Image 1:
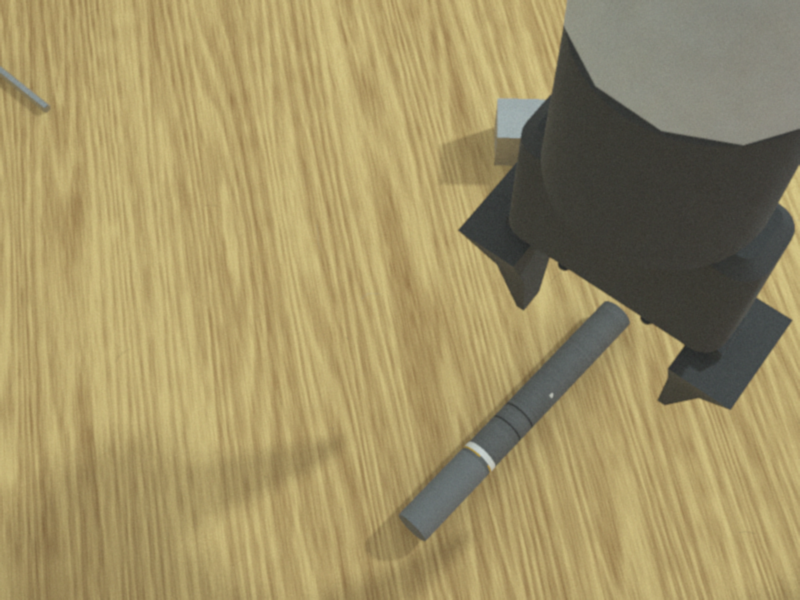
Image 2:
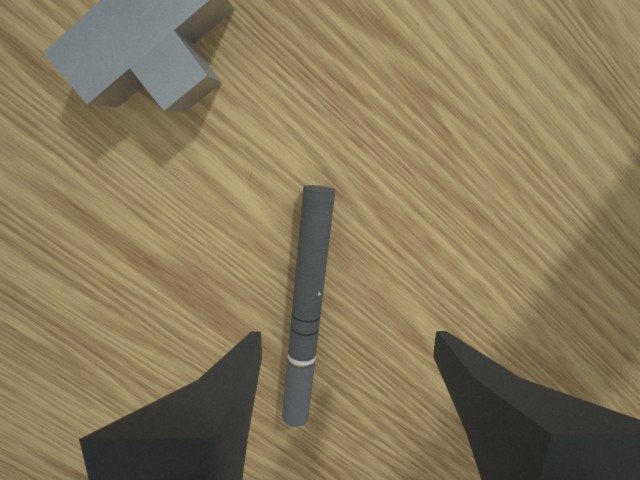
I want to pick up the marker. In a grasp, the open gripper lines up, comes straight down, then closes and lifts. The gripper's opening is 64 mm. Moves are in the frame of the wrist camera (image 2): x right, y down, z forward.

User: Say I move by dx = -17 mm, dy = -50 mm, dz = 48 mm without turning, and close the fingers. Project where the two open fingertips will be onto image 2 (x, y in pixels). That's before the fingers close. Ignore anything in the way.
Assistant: (243, 216) and (370, 217)

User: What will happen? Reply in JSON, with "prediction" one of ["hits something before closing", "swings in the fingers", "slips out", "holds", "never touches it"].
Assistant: {"prediction": "holds"}

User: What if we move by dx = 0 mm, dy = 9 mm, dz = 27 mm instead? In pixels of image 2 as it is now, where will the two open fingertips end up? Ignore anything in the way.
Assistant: (271, 346) and (415, 345)

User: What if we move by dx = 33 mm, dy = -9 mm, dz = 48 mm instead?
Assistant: (342, 298) and (469, 298)
